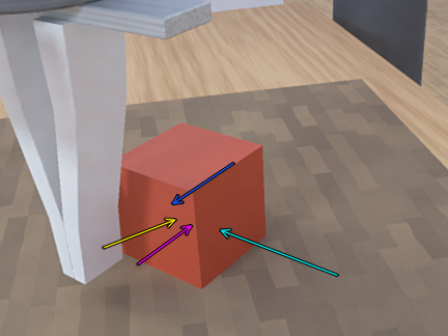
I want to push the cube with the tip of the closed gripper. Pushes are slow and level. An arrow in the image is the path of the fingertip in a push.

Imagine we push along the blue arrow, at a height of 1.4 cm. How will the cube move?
It slides, and turns counterclockwise by about 15° (seen from above).
